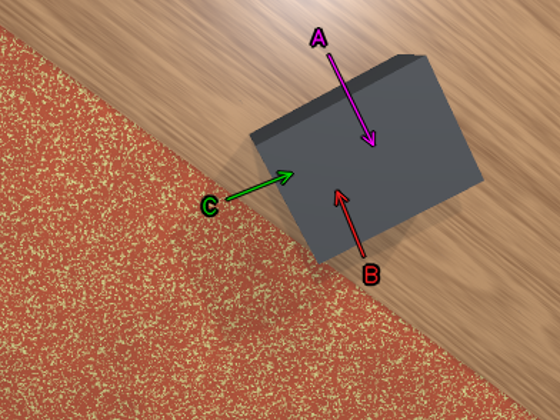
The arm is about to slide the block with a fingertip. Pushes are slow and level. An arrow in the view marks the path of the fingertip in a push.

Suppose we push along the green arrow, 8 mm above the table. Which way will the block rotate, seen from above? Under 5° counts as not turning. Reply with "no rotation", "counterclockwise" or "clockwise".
no rotation
